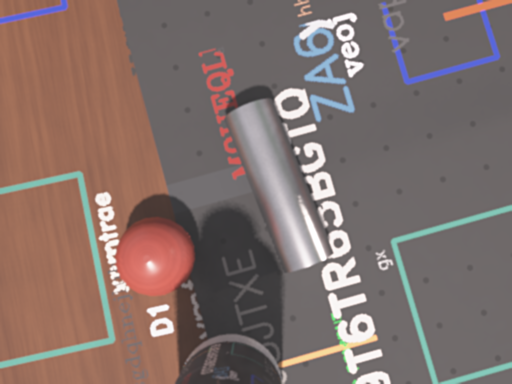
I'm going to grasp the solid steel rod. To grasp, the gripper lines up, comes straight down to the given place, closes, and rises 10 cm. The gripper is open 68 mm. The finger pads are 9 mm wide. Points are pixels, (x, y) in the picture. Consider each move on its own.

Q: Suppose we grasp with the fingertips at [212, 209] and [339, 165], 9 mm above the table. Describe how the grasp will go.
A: It's held firmly, and lifts cleanly.

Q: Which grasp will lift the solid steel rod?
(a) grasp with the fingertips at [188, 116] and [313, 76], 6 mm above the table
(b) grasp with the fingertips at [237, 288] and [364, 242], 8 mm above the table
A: (b)

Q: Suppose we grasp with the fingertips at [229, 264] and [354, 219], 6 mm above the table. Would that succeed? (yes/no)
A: yes

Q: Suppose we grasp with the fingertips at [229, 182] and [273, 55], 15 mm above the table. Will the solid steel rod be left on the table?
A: Yes.

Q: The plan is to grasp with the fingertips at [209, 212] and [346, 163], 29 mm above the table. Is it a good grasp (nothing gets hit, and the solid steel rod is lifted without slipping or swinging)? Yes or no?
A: No

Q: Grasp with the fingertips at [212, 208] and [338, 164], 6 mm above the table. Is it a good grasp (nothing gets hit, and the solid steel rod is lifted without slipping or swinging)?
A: Yes

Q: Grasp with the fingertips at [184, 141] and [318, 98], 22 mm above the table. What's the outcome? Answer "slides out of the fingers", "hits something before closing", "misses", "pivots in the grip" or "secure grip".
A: slides out of the fingers

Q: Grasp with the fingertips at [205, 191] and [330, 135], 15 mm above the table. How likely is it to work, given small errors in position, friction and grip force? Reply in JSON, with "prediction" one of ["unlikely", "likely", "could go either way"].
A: {"prediction": "could go either way"}

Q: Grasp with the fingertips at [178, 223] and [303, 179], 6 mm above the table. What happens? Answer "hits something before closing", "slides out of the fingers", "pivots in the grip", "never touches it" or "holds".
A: hits something before closing
